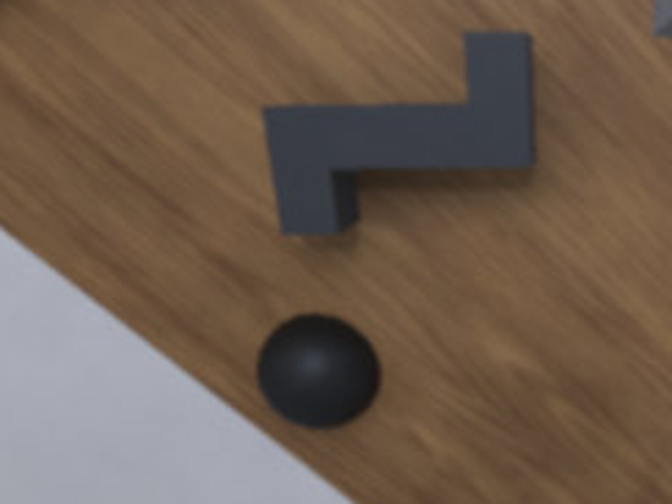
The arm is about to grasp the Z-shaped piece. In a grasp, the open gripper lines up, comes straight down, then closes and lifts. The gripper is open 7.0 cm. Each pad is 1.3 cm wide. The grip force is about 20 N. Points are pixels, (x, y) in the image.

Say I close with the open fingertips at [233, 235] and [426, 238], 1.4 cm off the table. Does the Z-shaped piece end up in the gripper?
Yes.
